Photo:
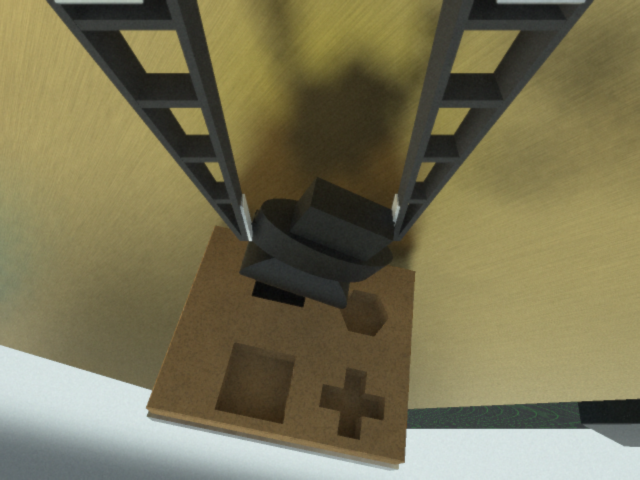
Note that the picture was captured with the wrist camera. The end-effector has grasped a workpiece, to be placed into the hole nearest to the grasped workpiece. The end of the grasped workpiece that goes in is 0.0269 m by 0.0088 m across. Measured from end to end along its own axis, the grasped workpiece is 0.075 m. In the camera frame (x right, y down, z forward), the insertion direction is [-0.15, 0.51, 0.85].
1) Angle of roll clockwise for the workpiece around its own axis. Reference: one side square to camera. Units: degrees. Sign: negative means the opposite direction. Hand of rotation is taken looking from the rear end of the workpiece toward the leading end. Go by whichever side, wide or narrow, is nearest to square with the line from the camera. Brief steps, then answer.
Across its leading end, its midline runs from (257, 272) to (304, 289)
Square to the camera, that would run from (263, 262) to (299, 299)
So it's rolled about 29° counterclockwise
=> -29
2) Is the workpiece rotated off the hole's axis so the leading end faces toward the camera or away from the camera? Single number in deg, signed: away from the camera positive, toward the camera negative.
+2
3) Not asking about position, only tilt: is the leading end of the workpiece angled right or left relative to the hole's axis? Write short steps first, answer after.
Leading end at (281, 281)
50 mm back along its center line: (324, 238)
If it were straight, that would be at (290, 227)
The difference has a component of 35.9 px right
At about 2.5 px/mm, that's 35.9 / 2.5 = 14.4 mm
Its rear end leans asin(14.4 / 50) = 17° that way, so its leading end points left
=> Left
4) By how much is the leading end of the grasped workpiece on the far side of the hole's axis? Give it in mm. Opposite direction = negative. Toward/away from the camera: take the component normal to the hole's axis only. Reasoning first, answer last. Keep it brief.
Leading end at (281, 281), hole at (279, 293)
Gap along the axis ≈ 14.3 mm
Pushed straight in, it lands at (279, 292)
Its miss has a component of 0.8 px away from the camera
Scale that way ≈ 1.75 px/mm
Offset = 0.8 / 1.75 = 0.5 mm
=> +0.5
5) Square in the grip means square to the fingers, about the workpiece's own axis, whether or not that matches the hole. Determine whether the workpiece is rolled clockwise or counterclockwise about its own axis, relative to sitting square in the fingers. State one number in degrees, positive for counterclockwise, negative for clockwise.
-10
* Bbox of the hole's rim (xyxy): [251, 279, 307, 307]
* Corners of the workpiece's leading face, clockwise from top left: (259, 265), (306, 281), (303, 296), (255, 280)
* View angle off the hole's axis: 24°
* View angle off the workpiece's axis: 29°
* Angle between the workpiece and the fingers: 25°
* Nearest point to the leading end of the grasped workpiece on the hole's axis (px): (281, 281)
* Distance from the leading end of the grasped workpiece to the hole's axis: 0.4 mm
